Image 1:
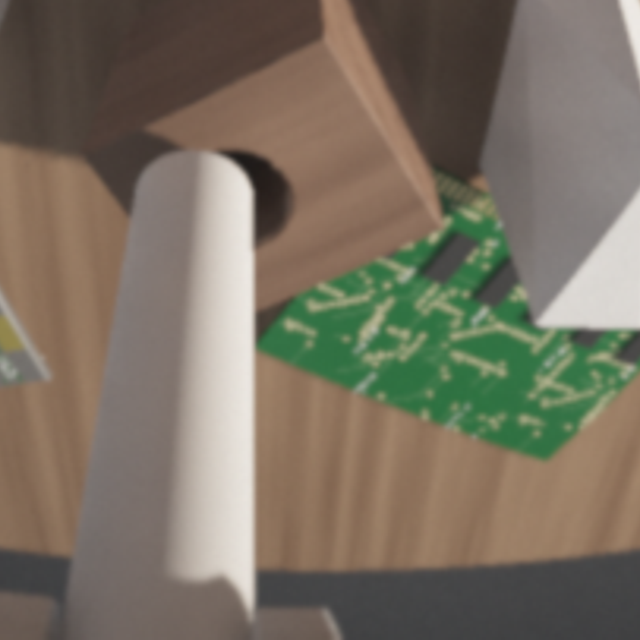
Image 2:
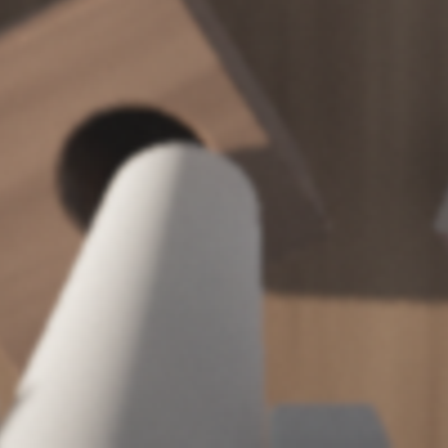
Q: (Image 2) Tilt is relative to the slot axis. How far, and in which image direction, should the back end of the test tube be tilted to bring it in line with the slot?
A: 2° to the right
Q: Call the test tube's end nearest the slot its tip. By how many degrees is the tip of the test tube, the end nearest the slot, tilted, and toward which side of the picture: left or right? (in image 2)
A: 2° to the right
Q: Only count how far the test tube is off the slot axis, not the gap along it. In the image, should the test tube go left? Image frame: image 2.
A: Yes
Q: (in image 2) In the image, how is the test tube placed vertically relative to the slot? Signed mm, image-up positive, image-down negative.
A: -3.2 mm
